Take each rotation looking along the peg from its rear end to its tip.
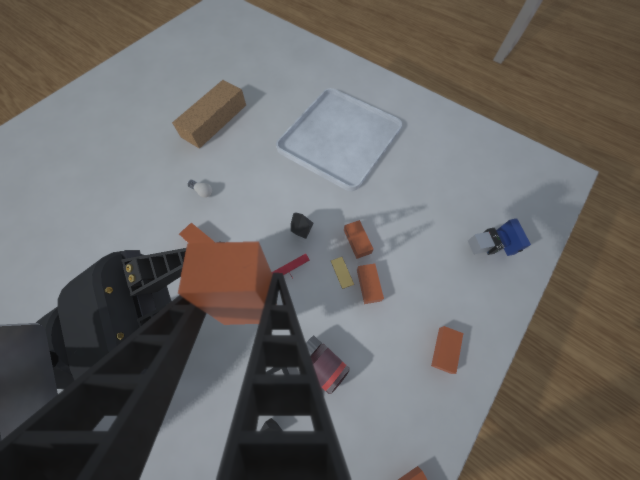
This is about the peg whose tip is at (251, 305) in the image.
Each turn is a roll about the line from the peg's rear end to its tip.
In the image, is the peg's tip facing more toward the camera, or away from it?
Away
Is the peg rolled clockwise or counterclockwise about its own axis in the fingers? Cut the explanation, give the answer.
Counterclockwise
